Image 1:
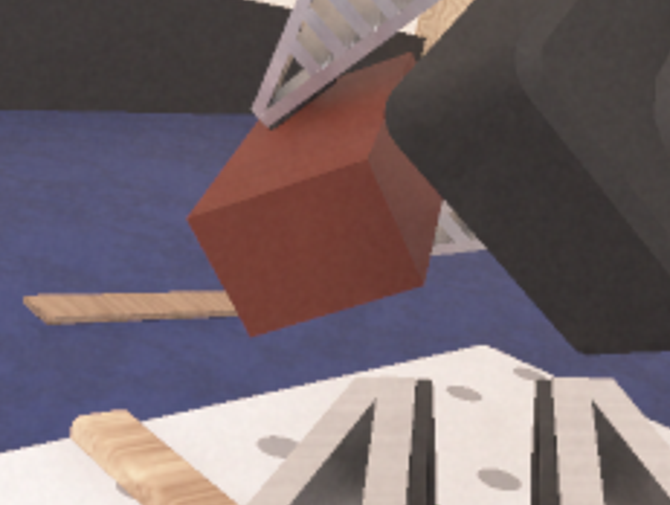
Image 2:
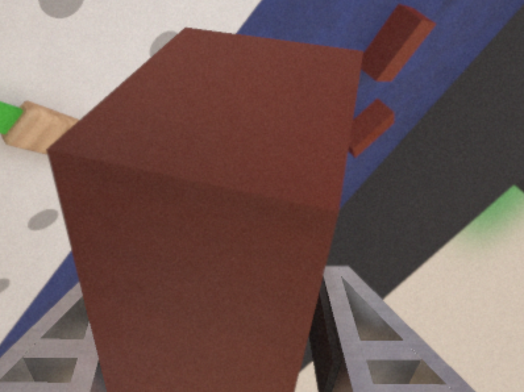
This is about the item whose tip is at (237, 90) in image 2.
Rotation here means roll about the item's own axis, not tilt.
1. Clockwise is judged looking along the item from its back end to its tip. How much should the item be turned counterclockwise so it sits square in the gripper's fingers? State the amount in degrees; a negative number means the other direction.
-17
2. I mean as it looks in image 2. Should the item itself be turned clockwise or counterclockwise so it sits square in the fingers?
counterclockwise
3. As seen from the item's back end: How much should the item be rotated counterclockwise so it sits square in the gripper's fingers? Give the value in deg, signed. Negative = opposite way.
-17
